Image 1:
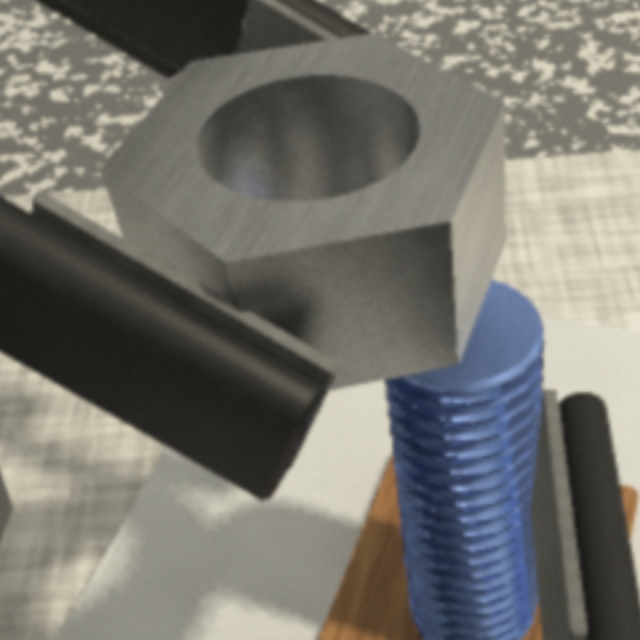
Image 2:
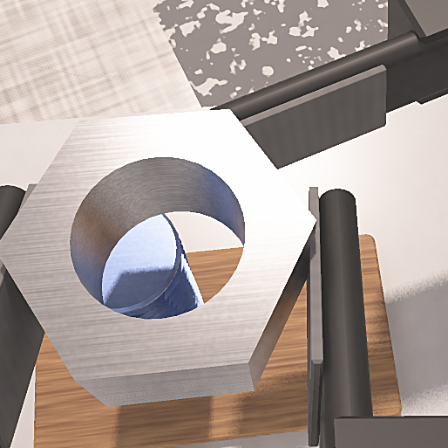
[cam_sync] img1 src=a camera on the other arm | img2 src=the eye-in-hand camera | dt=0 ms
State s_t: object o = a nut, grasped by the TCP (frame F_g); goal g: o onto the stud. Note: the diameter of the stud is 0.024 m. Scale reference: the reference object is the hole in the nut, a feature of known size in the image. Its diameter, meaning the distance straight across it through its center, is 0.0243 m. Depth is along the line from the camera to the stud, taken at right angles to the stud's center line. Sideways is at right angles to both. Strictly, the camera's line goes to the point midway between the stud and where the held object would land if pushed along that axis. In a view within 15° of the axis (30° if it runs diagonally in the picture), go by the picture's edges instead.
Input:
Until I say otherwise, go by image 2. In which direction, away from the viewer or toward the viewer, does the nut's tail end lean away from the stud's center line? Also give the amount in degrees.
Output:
0°

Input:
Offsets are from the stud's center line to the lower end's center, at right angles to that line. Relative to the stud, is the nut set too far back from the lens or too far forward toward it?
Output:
Too far forward toward the lens, 16 mm.

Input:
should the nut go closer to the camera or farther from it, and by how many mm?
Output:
farther from the camera, 16 mm

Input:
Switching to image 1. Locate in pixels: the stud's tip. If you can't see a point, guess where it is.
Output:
[461, 326]

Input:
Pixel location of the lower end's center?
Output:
[331, 277]

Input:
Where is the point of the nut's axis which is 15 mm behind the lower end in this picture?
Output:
[315, 175]

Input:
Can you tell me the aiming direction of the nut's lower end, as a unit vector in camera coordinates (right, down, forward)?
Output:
[0.02, 0.68, 0.73]

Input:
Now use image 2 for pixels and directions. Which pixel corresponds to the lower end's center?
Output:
[177, 279]

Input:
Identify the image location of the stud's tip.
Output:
[117, 252]

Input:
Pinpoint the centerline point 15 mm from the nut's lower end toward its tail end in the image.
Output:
[164, 247]

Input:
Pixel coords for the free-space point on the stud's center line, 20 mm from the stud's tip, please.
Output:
[93, 211]

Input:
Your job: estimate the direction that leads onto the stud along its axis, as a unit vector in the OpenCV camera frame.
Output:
[-0.05, 0.41, 0.91]

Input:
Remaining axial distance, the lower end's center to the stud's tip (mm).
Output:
17 mm

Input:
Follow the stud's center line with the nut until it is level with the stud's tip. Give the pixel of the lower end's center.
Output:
[189, 309]

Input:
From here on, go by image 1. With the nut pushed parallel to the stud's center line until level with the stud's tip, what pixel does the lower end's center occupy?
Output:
[347, 375]
